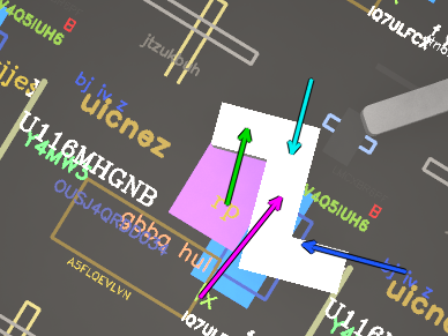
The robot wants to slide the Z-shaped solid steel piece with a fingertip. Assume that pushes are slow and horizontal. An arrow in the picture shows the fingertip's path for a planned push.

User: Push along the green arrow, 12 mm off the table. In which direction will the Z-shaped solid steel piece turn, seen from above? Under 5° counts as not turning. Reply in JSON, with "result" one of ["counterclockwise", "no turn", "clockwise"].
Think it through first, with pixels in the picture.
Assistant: The push goes from (227, 203) to (247, 130).
In the picture, it goes mostly up.
The center of mass is at (278, 198).
The push's line passes left of the center of mass.
Pushing up, left of the center of mass, turns it clockwise.
Answer: {"result": "clockwise"}
